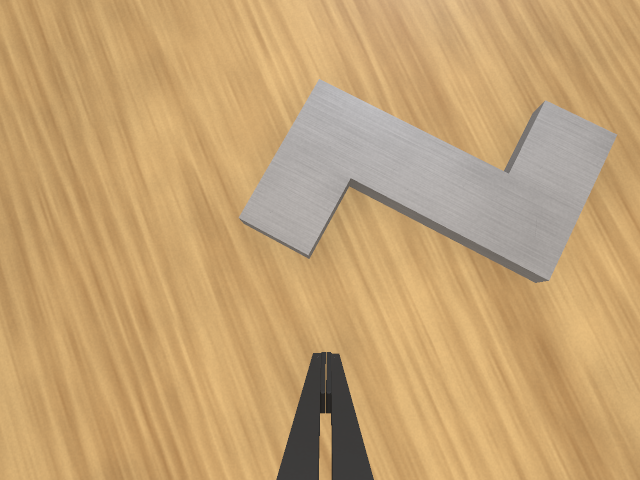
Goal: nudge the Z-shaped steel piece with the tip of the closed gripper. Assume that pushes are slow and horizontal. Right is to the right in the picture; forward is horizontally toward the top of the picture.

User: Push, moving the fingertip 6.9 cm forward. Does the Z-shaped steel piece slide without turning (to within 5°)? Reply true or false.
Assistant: false
